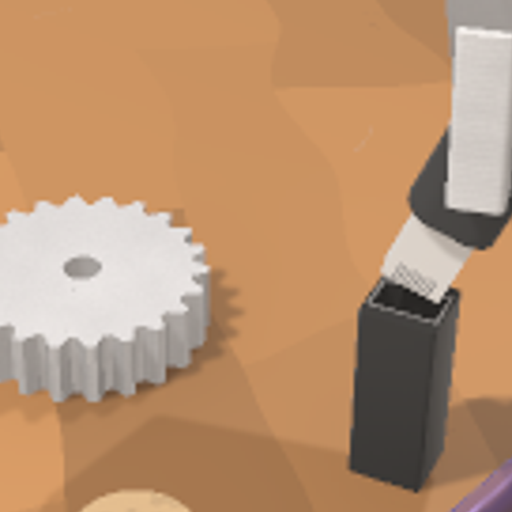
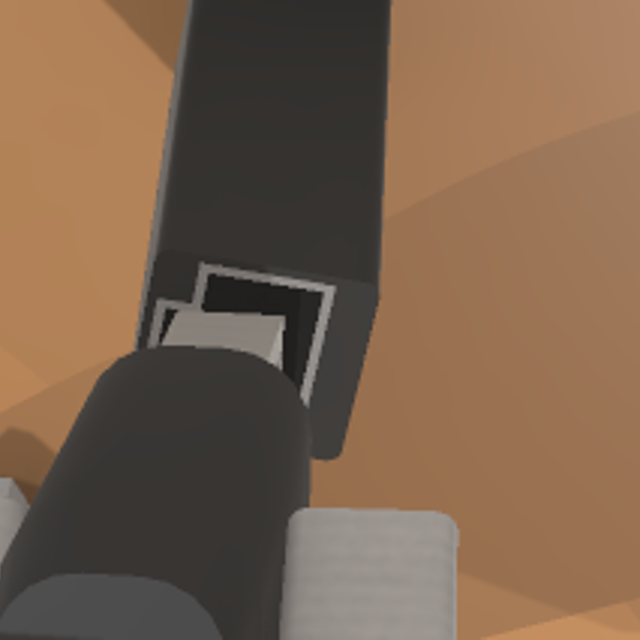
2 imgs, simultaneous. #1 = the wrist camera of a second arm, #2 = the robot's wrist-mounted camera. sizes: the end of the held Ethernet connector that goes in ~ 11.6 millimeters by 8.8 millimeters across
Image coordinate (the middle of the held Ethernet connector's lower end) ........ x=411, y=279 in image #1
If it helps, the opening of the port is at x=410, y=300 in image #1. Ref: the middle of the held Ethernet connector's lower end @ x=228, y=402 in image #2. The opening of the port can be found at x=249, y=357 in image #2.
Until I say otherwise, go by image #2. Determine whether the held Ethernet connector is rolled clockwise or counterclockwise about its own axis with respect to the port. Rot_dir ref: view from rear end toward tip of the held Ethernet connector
counterclockwise
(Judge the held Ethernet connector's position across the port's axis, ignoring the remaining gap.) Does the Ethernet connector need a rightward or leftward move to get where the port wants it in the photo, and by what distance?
Rightward, 1.0 mm
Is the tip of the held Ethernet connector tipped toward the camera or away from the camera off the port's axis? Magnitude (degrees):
away, 22°
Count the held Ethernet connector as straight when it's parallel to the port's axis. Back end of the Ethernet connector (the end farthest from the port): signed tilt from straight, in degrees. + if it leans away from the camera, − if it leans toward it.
-22°
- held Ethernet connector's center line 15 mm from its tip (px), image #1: x=451, y=217
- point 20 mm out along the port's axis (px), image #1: x=418, y=208
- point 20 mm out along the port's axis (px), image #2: x=227, y=587
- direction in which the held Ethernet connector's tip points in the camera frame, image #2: [0.07, -0.10, 0.99]
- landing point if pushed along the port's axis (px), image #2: x=233, y=359
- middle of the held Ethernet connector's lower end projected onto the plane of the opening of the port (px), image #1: x=410, y=297
